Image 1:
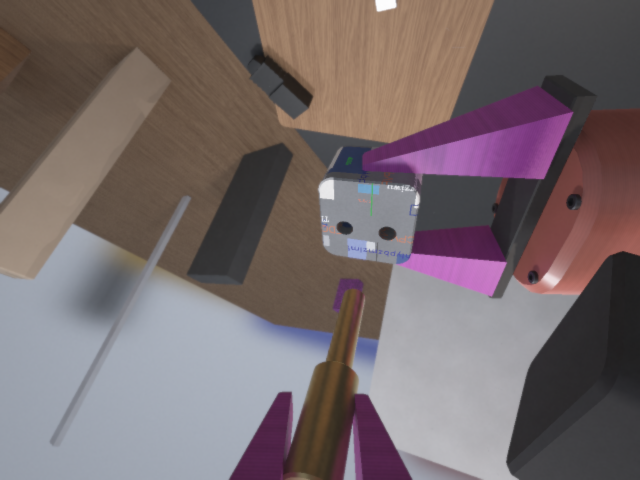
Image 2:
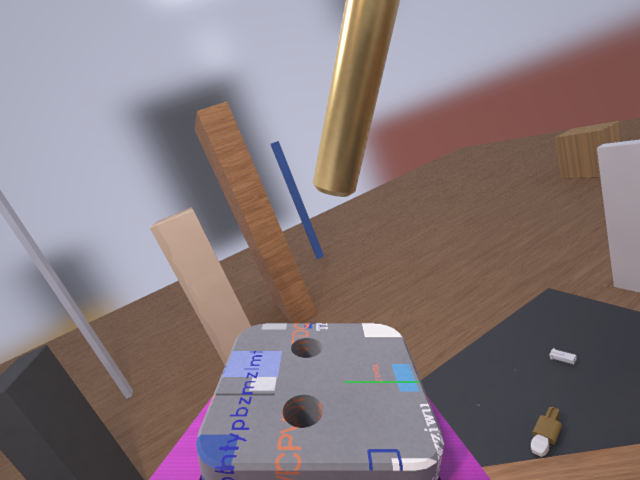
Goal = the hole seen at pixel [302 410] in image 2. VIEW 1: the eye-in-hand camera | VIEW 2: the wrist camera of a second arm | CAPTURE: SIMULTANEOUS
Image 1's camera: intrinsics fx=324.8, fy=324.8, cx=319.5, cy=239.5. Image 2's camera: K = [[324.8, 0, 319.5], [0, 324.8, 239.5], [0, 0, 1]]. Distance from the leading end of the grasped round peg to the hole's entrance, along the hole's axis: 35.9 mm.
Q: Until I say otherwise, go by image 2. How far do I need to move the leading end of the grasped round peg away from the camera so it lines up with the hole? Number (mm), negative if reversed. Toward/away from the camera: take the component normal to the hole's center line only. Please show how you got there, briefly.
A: Image 2: tip at [333, 191], hole at [302, 410]
Image 1: tip at [354, 295], hole at [387, 233]
Let g be the gap along the axis, d the offset away from image 2's camera, and s the offset to the right in image 2
s ≈ 4.9 mm
In image 2 it looks 28.4 mm out along the axis: 0.69 g + 0.72 d - 0.04 s = 28.4
In image 1 it looks -5.6 mm across the axis (right is positive): -1.0 d - 0.1 s = -5.6
Solving: g = 36.1 mm, d = 5.1 mm
Answer: -5.1
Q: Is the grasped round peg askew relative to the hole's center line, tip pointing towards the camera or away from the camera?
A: away
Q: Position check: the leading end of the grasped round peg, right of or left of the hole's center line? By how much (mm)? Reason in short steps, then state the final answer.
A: Tip at [333, 191], hole at [302, 410]
Gap along the axis ≈ 35.9 mm
Pushed straight in, it lands at [330, 386]
Its miss has a component of 27.7 px right
Scale that way ≈ 5.69 px/mm
Offset = 27.7 / 5.69 = 4.9 mm
Answer: right, 4.9 mm
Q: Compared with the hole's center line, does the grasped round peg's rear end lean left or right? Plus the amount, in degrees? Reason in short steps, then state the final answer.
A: Tip at [333, 191]
20 mm back along its center line: [365, 38]
If it were straight, that would be at [335, 36]
The difference has a component of 29.3 px right
At about 7.87 px/mm, that's 29.3 / 7.87 = 3.7 mm
Its rear end leans asin(3.7 / 20) = 11° that way, so its tip points left
Answer: right, 11°
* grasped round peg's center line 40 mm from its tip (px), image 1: [324, 427]
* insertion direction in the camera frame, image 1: [0.28, -0.65, 0.71]
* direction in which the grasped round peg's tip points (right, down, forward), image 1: [0.24, -0.50, 0.83]
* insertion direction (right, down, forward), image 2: [0.00, 0.95, 0.32]
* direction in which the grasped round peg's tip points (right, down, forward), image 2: [-0.19, 0.91, 0.36]
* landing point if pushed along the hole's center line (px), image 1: [374, 222]
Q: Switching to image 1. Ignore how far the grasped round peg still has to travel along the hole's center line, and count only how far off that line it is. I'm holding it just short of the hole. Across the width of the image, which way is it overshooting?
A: To the left.
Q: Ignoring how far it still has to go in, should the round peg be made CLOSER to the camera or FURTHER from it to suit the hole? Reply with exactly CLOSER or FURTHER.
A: FURTHER
